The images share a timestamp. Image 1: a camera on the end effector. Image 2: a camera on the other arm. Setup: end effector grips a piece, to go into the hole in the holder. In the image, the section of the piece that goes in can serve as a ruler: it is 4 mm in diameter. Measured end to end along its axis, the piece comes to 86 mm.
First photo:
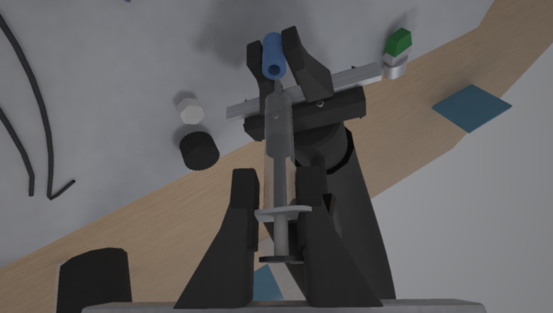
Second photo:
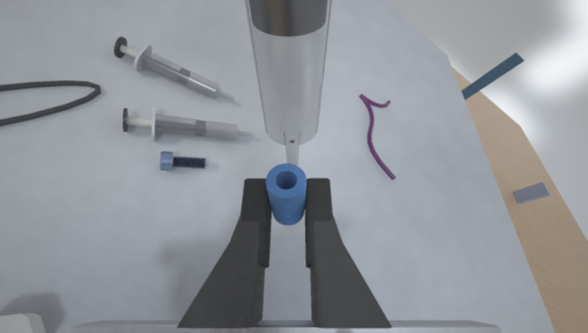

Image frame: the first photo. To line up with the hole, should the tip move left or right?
left
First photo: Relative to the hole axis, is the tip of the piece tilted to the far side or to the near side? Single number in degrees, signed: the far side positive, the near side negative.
0
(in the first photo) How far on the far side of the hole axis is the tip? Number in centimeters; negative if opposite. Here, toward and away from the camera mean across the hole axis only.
-0.14
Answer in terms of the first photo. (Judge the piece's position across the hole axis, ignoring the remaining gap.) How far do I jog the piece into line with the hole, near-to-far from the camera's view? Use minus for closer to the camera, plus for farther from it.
+1.4 mm
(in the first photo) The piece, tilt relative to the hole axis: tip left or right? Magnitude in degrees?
0°
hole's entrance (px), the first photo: [274, 70]
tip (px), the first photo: [277, 78]
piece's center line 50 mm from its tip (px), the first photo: [279, 164]
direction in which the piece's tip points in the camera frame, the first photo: [-0.01, -0.88, 0.47]
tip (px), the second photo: [292, 163]
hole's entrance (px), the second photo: [286, 179]
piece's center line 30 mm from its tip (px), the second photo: [290, 69]
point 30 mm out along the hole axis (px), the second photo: [280, 106]
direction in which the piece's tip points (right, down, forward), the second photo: [0.01, 0.56, 0.83]
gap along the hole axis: 0.82 cm
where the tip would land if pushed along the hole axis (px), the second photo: [293, 178]
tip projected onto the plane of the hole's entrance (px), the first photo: [277, 67]
